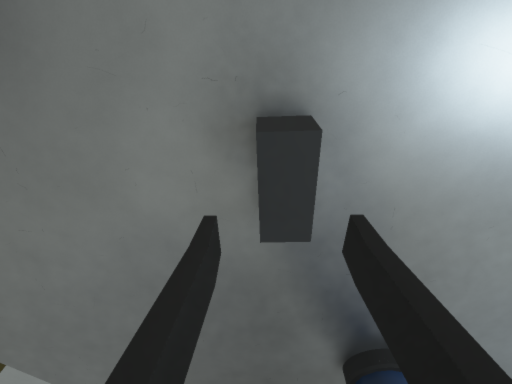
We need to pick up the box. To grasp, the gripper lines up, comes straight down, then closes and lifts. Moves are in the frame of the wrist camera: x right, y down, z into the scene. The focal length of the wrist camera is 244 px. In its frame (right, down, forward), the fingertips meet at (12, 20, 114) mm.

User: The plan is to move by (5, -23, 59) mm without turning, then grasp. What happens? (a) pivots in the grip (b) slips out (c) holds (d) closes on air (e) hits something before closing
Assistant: c

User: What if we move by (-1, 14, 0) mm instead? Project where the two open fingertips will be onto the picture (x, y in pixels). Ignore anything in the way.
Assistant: (216, 264) and (343, 263)

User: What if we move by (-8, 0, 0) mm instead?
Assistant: (202, 235) and (329, 234)
